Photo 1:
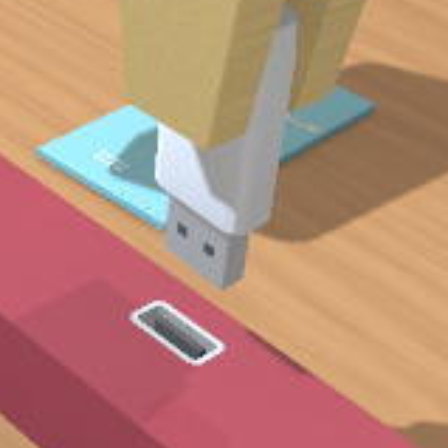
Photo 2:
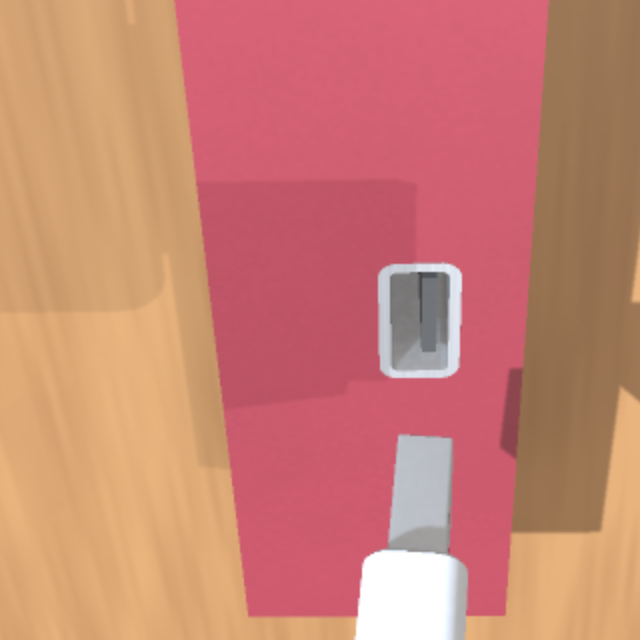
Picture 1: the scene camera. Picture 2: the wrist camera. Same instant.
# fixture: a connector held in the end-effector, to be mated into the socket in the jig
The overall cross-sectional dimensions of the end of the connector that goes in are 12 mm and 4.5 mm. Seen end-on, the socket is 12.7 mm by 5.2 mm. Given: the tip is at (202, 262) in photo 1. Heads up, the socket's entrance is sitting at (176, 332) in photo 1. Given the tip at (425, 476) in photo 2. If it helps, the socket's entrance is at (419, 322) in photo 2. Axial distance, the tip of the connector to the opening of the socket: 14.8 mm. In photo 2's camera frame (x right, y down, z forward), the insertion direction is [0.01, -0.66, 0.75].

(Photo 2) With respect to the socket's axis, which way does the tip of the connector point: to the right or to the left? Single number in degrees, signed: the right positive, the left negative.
5.6

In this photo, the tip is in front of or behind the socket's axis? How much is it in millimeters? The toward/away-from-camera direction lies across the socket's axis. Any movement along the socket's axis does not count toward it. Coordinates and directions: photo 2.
3 mm behind

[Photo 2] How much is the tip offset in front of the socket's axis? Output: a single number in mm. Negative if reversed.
-3

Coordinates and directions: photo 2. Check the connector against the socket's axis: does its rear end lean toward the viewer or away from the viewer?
Away

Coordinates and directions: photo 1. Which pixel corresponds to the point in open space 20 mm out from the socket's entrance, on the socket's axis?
(191, 223)

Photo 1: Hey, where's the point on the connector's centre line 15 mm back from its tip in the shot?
(213, 182)

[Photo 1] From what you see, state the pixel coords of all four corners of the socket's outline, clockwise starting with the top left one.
(135, 317), (159, 304), (218, 347), (194, 361)

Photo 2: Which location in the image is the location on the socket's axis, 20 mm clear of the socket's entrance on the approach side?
(427, 505)

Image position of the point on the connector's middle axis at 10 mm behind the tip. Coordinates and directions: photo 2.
(417, 582)

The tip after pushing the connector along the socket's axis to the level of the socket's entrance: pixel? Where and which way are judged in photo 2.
(420, 345)

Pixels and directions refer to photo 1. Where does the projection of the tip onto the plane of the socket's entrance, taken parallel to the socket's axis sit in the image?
(191, 342)

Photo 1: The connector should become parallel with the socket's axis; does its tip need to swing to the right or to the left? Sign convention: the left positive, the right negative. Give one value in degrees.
0.8

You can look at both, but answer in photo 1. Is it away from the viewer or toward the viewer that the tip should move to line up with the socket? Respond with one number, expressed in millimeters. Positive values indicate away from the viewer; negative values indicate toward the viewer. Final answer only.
2
